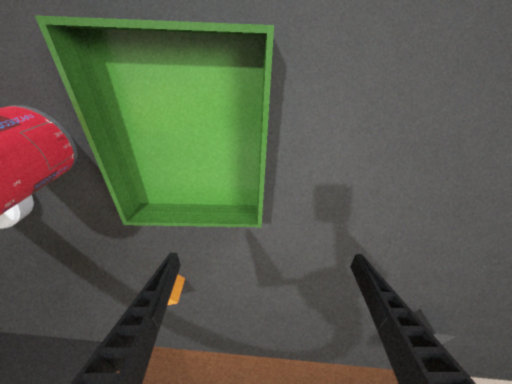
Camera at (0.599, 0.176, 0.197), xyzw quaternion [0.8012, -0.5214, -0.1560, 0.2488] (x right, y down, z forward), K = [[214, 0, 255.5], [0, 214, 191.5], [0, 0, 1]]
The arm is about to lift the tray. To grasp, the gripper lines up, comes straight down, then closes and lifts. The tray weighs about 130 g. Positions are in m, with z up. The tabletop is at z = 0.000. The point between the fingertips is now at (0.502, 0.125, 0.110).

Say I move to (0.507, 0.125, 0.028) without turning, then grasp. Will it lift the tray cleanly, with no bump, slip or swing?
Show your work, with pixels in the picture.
Open fingertips: (205, 183) and (321, 184)
Their height above the table: 0.028 m
Way in: clear.
The fingers overlap it by 0.007 m from their tips.
Width at the pads: 0.003 m
Once gripped, the pads press on it head-on.
Weight: about 130 g
Center of mass: (187, 140), 0.076 m horizontally from the middle of where it's gripped
The pads can hold that.
Answer: Yes.
